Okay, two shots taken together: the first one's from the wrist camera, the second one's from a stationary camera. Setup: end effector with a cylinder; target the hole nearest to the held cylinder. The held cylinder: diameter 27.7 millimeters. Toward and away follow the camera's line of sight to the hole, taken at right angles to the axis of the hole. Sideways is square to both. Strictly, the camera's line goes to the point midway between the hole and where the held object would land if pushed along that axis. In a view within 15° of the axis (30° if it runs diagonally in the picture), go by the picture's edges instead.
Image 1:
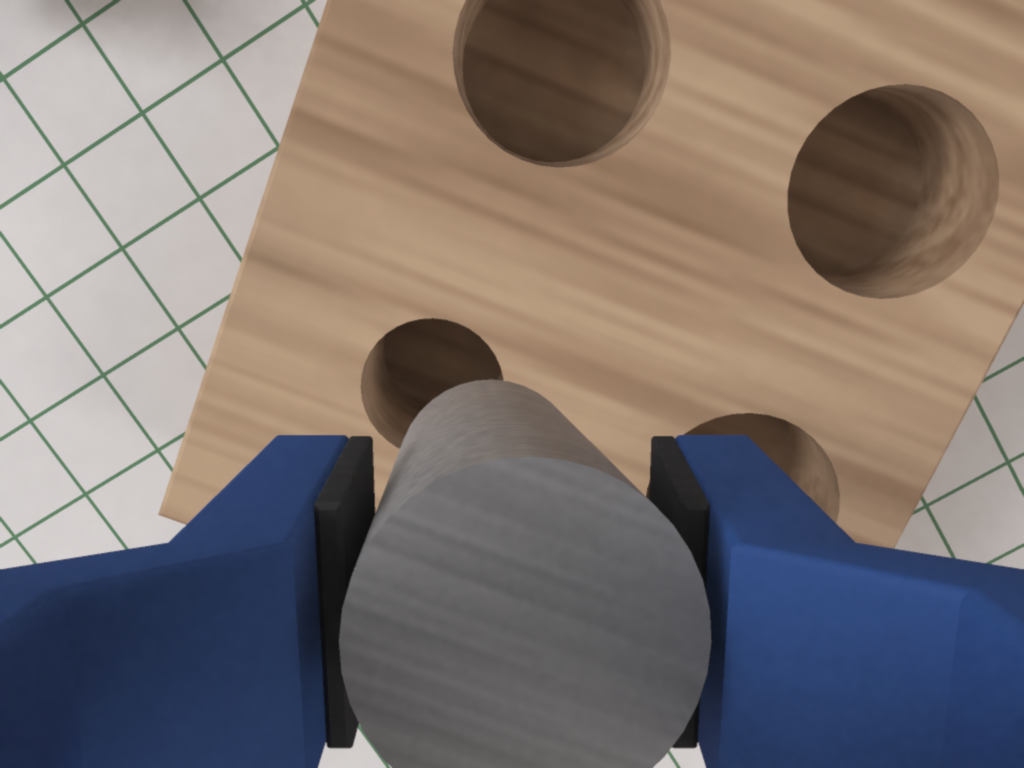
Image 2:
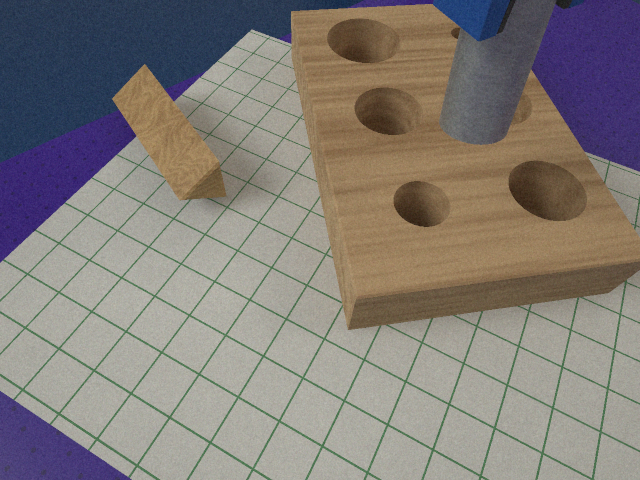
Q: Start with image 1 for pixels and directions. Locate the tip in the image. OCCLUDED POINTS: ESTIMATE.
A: (490, 471)
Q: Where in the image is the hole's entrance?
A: (432, 388)
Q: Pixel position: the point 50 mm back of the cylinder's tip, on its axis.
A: (508, 554)
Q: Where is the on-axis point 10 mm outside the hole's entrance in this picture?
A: (428, 402)
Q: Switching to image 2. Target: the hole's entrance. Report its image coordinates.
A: (421, 203)
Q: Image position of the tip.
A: (473, 124)
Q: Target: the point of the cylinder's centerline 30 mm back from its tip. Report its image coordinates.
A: (494, 53)
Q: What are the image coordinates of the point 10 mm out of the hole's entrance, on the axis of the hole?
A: (426, 190)
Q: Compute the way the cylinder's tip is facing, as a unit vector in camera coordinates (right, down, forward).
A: [-0.01, 0.67, 0.74]
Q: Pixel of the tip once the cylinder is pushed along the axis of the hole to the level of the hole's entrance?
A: (442, 194)
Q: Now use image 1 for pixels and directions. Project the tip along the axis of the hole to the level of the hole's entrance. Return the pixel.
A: (495, 392)
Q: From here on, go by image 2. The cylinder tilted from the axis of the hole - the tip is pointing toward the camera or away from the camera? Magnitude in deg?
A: toward, 8.2 degrees
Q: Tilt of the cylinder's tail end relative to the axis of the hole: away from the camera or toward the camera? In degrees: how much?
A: away, 8.2 degrees
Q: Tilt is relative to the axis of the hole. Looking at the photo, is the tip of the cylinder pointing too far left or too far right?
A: It's pointing too far right.
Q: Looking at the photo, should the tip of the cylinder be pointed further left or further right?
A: It should be pointed further left.
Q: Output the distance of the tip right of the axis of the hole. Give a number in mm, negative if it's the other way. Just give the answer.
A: 7.6
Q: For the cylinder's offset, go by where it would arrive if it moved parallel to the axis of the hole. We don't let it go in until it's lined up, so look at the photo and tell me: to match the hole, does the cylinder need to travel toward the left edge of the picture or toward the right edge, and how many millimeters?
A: Toward the left edge, 7.6 mm
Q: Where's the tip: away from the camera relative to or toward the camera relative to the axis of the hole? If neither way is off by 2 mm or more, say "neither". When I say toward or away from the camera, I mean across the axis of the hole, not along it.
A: away
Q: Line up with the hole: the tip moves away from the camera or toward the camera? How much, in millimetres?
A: toward, 9.7 mm
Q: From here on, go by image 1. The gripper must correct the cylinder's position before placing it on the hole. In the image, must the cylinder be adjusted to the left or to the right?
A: To the left
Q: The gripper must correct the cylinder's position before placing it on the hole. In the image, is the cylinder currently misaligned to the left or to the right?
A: To the right
